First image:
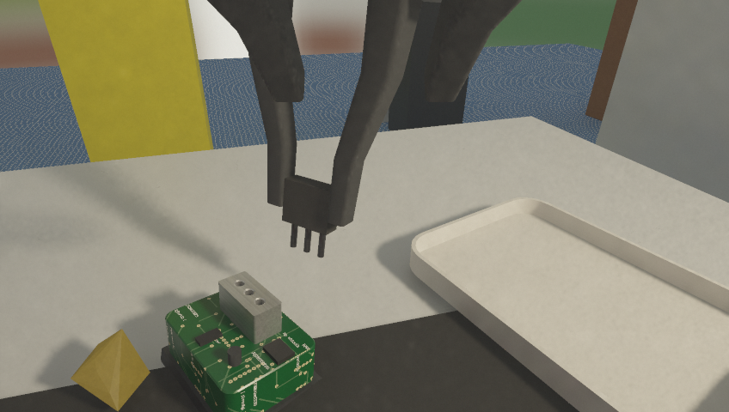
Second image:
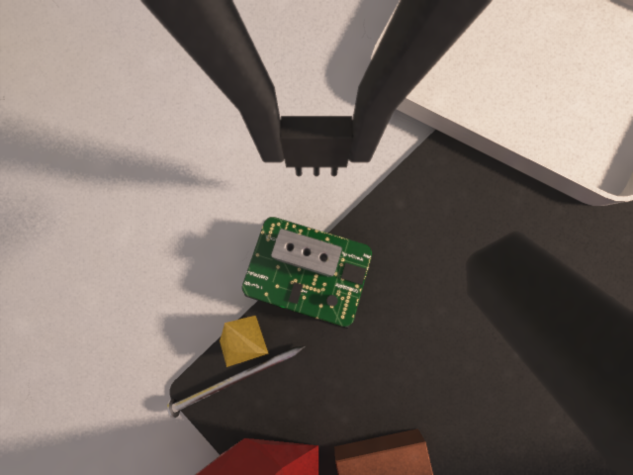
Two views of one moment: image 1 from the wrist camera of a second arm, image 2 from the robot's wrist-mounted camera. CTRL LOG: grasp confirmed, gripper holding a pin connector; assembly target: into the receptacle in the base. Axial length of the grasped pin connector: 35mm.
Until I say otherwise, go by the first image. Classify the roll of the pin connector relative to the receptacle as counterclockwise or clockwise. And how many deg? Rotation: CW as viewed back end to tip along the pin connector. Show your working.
Across its tip, its midline runs from (290, 245) to (323, 257)
Matched to the receptacle, that would run from (295, 243) to (319, 258)
So it's rolled about 17° counterclockwise
So: Counterclockwise, 17°
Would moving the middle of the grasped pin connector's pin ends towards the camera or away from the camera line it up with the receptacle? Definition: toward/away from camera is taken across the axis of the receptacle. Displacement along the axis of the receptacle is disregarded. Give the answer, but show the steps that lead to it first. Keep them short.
Tip at (306, 251), receptacle at (249, 291)
Gap along the axis ≈ 4.3 mm
Pushed straight in, it lands at (306, 258)
Its miss has a component of 31.7 px away from the camera
Scale that way ≈ 1.25 px/mm
Offset = 31.7 / 1.25 = 25.4 mm
So: Towards
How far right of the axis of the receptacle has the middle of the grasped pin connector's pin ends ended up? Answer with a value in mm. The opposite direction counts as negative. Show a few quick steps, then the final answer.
Tip at (306, 251), receptacle at (249, 291)
Gap along the axis ≈ 4.3 mm
Pushed straight in, it lands at (306, 258)
Its miss has a component of 56.7 px right
Scale that way ≈ 2.24 px/mm
Offset = 56.7 / 2.24 = 25.3 mm
So: 25.3
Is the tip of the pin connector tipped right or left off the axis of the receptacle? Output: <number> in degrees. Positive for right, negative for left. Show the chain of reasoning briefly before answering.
Tip at (306, 251)
30 mm back along its center line: (311, 192)
If it were straight, that would be at (308, 194)
The difference has a component of 3.2 px right
At about 2.2 px/mm, that's 3.2 / 2.2 = 1.5 mm
Its back end leans asin(1.5 / 30) = 3° that way, so its tip points left
So: -3
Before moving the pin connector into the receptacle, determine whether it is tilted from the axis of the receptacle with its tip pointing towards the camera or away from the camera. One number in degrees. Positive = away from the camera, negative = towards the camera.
-5
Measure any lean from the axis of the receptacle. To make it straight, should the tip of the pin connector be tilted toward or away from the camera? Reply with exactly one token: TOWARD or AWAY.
AWAY
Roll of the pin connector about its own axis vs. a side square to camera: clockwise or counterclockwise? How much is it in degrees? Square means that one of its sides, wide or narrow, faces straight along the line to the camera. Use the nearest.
Clockwise, 33°
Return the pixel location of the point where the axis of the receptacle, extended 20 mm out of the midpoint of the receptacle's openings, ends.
(248, 251)
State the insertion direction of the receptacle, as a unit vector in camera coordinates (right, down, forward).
[-0.09, 0.90, 0.42]
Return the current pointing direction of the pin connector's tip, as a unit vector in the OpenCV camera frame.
[-0.12, 0.93, 0.33]
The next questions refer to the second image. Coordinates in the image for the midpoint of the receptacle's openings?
(306, 252)
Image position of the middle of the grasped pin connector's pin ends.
(316, 173)
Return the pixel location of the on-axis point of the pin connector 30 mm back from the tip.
(316, 134)
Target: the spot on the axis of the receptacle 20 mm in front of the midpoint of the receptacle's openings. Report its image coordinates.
(305, 245)
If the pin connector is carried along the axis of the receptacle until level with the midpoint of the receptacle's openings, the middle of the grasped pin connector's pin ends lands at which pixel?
(316, 176)
